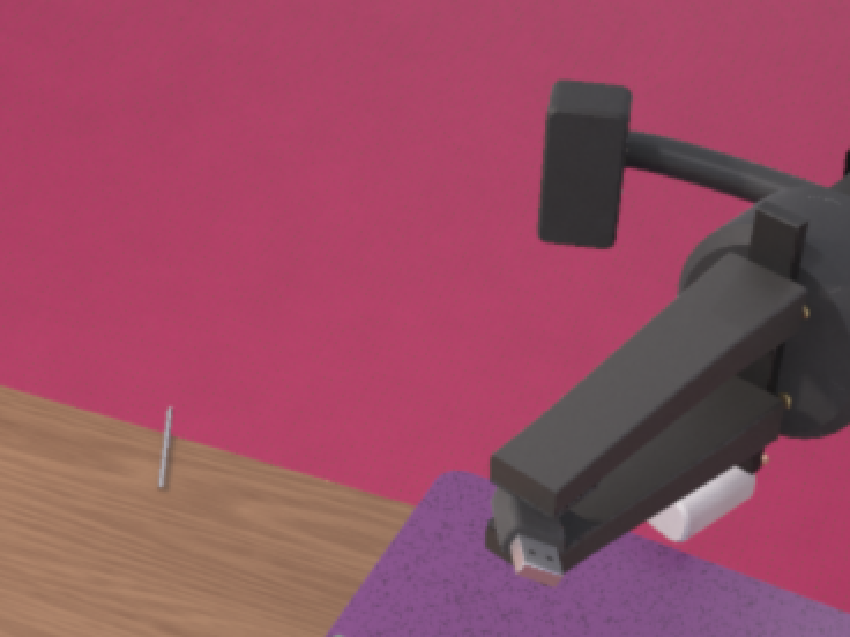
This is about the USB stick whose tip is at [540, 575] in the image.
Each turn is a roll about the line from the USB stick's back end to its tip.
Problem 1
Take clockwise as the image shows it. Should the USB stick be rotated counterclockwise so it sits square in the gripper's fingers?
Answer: Yes
